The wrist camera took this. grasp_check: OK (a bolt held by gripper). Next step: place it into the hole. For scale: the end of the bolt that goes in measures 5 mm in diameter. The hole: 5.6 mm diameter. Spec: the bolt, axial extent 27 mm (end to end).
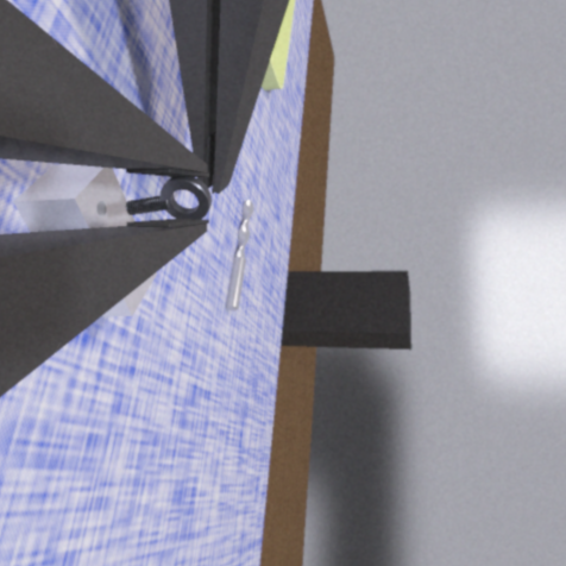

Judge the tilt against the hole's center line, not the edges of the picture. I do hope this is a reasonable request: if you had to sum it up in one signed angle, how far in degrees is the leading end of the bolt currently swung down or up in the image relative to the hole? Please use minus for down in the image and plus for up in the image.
-5.9°
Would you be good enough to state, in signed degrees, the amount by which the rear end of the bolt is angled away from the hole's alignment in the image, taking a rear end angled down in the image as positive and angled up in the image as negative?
-5.9°
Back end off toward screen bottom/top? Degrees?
Toward screen top, 5.9°
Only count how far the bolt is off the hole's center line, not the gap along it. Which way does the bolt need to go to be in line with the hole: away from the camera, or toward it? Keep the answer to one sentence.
It needs to go away from the camera.
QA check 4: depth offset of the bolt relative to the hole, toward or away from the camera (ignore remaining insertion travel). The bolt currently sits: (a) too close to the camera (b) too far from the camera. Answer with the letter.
a
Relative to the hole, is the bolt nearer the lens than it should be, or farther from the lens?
Nearer
